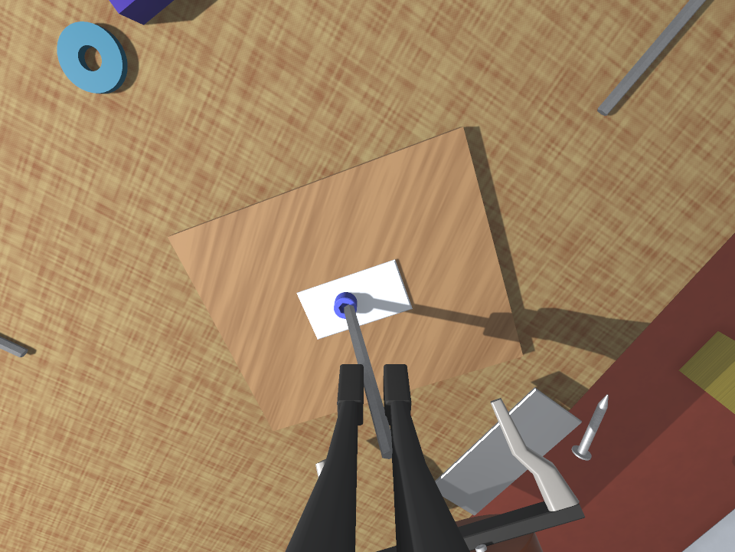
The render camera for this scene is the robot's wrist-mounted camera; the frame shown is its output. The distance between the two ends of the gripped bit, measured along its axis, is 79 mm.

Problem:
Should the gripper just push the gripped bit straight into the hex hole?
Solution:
Not yet. Tilt the gripped bit's back end 14° left and 12° toward the camera, pivoting on its tip. Twist it 20° counterclockwise, as seen from its back end. Move the gripped bit 1.7 mm left and 0.7 mm away from the camera. Then push it straight in.
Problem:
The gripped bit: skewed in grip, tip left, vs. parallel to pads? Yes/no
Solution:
Yes
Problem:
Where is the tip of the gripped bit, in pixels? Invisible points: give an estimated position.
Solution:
[348, 308]
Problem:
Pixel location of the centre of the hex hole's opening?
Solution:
[345, 308]
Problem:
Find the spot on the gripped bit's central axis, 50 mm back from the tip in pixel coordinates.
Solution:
[370, 387]
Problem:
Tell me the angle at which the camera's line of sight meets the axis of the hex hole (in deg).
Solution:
25°
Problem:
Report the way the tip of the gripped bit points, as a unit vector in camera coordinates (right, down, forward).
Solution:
[-0.21, -0.54, 0.81]
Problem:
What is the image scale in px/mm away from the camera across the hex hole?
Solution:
1.9
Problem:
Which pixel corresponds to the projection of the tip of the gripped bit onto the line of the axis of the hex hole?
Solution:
[345, 309]
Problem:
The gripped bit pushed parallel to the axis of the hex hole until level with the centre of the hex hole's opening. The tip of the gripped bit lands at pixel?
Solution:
[348, 307]
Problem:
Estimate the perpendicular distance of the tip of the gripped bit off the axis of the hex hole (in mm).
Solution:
1.8 mm
